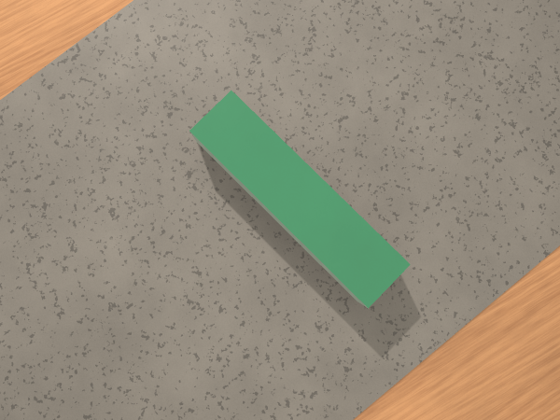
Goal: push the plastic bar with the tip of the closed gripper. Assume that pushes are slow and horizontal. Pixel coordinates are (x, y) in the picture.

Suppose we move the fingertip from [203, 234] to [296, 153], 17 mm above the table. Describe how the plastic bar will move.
It slides, and turns clockwise by about 35° (seen from above).
